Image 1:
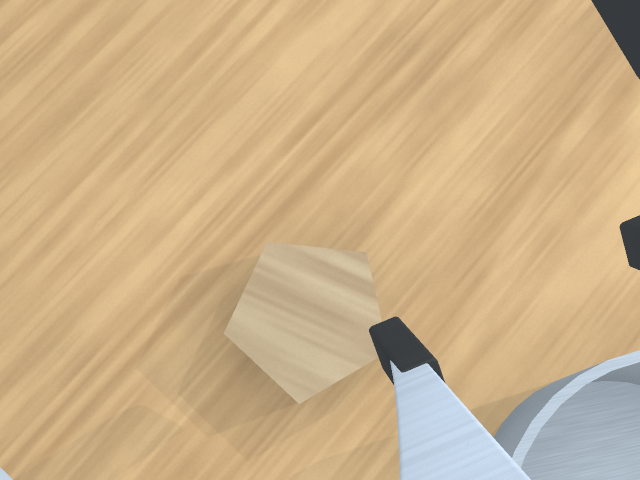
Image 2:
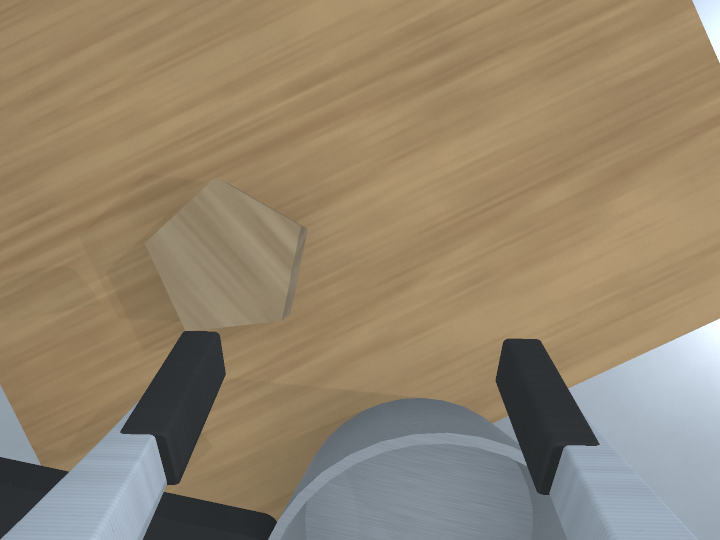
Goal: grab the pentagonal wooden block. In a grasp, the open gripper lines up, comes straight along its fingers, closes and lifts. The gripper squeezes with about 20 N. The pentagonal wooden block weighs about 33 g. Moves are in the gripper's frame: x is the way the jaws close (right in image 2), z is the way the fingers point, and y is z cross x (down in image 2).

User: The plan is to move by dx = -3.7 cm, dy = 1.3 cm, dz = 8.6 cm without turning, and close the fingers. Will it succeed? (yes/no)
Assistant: no
